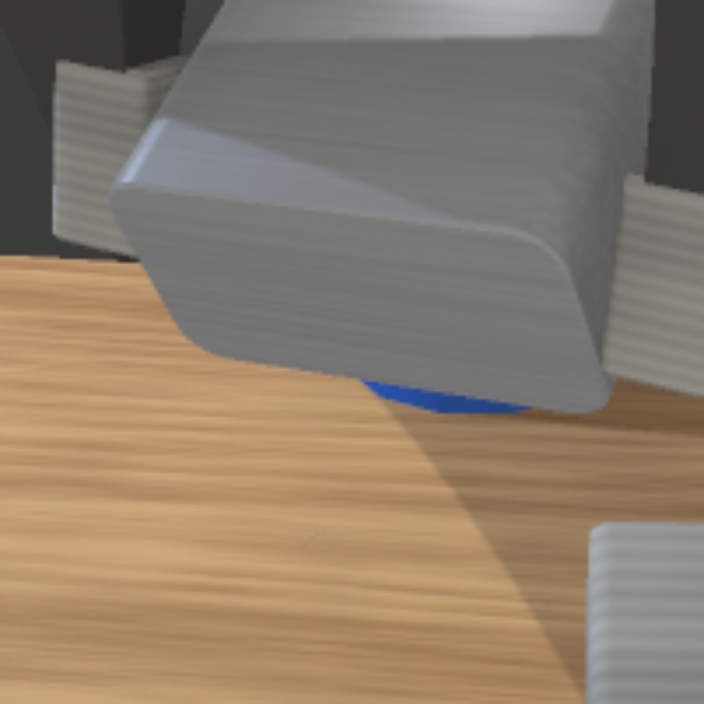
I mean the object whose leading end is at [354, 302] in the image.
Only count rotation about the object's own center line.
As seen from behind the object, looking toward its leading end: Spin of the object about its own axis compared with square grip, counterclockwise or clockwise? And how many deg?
Clockwise, 5°
